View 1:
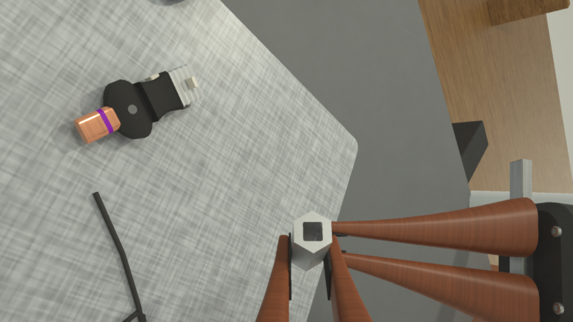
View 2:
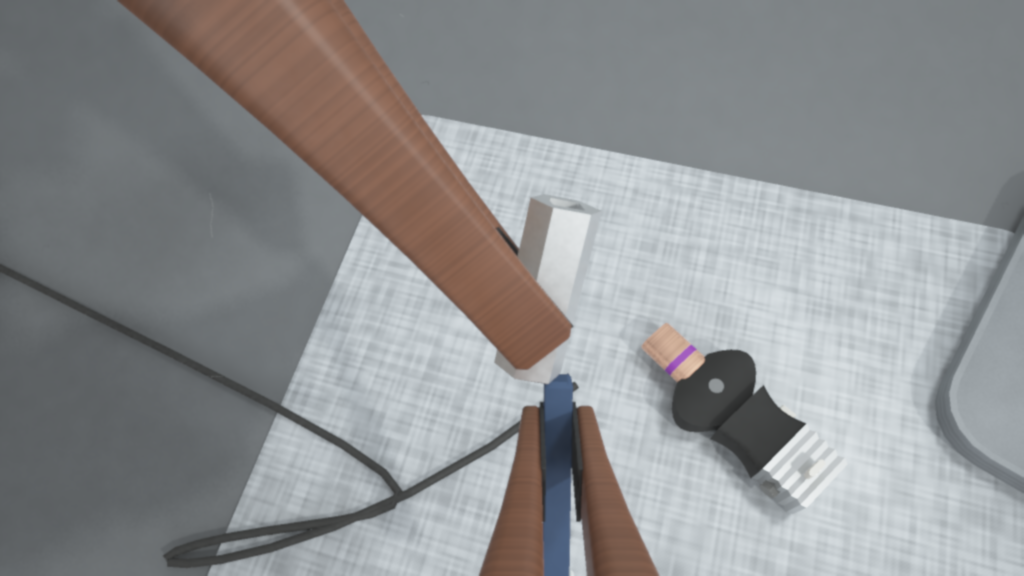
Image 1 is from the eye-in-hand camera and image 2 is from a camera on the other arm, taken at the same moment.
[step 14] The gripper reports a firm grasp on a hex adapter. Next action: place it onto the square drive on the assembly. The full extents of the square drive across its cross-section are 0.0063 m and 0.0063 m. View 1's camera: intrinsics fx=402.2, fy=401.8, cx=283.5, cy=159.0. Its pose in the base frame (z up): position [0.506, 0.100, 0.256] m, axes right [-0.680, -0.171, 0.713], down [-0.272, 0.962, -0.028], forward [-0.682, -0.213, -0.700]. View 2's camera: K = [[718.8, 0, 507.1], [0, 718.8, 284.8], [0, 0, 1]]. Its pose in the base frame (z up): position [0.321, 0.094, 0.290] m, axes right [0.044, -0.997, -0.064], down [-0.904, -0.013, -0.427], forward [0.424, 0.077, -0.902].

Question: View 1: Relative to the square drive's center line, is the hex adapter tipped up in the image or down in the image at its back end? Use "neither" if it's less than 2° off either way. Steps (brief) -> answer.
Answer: Leading end at [305, 253]
30 mm back along its center line: [311, 236]
If it were straight, that would be at [308, 254]
The difference has a component of 18.3 px up in the image
At about 2.86 px/mm, that's 18.3 / 2.86 = 6.4 mm
Its back end leans asin(6.4 / 30) = 12° that way, so its leading end points down in the image
Answer: up
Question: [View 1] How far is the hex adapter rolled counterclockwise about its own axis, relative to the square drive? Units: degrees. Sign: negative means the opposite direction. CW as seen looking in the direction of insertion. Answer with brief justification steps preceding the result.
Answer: Across its leading end, its midline runs from [290, 253] to [320, 253]
Matched to the square drive, that would run from [290, 252] to [320, 255]
So it's rolled about 7° counterclockwise
Answer: 7
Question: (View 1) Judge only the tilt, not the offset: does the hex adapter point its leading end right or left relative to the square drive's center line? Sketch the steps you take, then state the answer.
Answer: Leading end at [305, 253]
30 mm back along its center line: [311, 236]
If it were straight, that would be at [308, 254]
The difference has a component of 2.8 px right
At about 2.8 px/mm, that's 2.8 / 2.8 = 1.0 mm
Its back end leans asin(1.0 / 30) = 2° that way, so its leading end points left
Answer: left
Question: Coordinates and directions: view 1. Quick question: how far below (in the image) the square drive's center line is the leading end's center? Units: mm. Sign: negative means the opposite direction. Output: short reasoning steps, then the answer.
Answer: Leading end at [305, 253], square drive at [300, 237]
Gap along the axis ≈ 3.5 mm
Pushed straight on, it lands at [305, 253]
Its miss has a component of 16.6 px down in the image
Scale that way ≈ 2.33 px/mm
Offset = 16.6 / 2.33 = 7.1 mm
Answer: 7.1
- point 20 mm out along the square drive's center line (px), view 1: [301, 235]
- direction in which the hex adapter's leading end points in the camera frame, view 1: [-0.02, 0.42, 0.91]
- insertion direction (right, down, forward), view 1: [0.02, 0.22, 0.98]
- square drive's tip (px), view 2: [558, 377]
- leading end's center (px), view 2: [527, 368]
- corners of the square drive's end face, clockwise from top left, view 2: [545, 372], [569, 372], [570, 382], [546, 382]
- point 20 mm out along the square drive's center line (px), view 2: [558, 292]
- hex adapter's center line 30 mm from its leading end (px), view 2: [558, 237]
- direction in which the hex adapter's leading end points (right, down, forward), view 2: [-0.20, 0.93, 0.30]
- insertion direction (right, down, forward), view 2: [0.01, 0.95, 0.30]
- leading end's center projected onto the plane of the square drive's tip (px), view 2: [527, 383]
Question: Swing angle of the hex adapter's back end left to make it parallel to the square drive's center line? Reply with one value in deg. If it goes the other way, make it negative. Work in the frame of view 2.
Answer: 12
